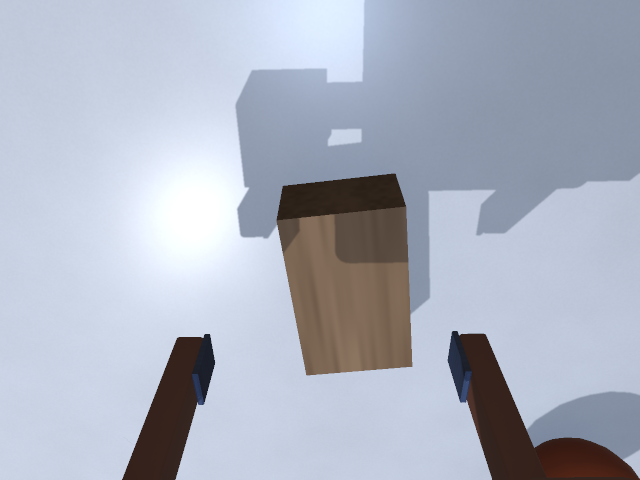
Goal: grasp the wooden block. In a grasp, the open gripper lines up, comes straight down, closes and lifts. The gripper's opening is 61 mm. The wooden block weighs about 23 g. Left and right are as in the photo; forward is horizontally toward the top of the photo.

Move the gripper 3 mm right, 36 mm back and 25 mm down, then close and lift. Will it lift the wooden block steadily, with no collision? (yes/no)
no
